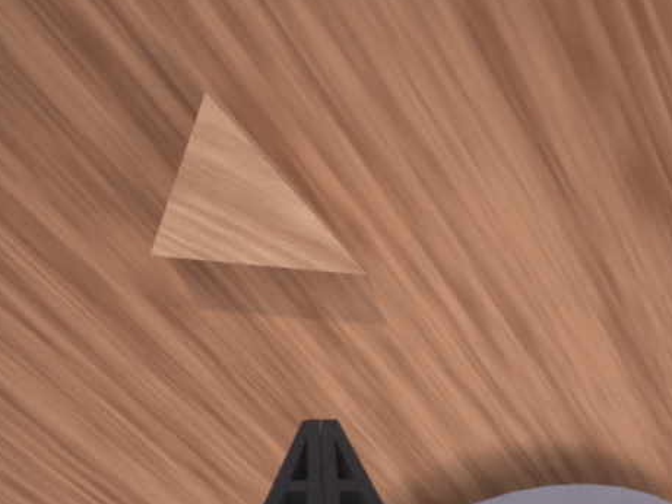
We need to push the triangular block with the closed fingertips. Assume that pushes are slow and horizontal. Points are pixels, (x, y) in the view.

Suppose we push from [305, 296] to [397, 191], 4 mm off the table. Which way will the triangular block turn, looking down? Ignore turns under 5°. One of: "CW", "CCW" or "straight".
CCW
